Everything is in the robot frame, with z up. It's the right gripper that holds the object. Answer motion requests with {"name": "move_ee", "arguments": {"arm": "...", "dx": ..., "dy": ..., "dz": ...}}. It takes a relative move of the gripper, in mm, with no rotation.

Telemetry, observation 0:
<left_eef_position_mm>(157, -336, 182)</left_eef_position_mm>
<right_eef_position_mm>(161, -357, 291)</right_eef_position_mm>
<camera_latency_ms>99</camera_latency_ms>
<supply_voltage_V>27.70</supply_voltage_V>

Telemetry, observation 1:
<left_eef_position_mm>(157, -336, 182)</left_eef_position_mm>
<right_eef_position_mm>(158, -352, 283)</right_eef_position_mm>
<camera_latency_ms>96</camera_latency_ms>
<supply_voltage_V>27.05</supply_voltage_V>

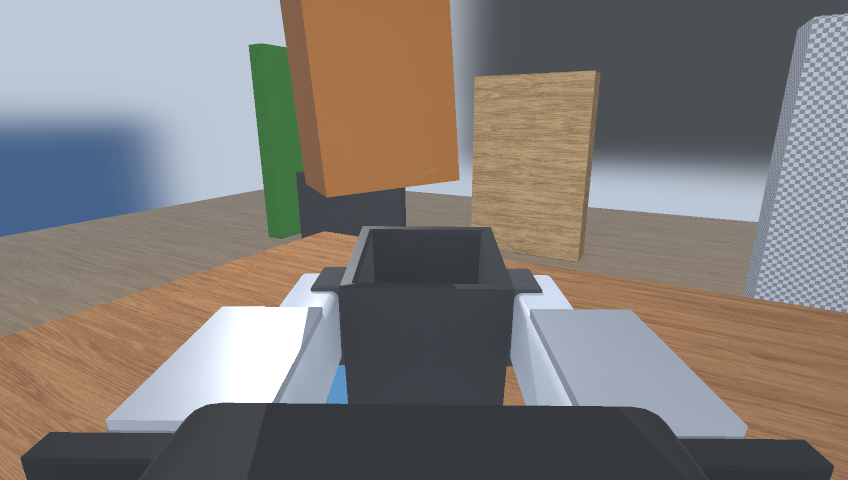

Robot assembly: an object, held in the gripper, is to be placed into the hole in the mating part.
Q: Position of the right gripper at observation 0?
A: (161, -357, 291)
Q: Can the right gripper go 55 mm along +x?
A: {"name": "move_ee", "arguments": {"arm": "right", "dx": 55, "dy": 0, "dz": 0}}
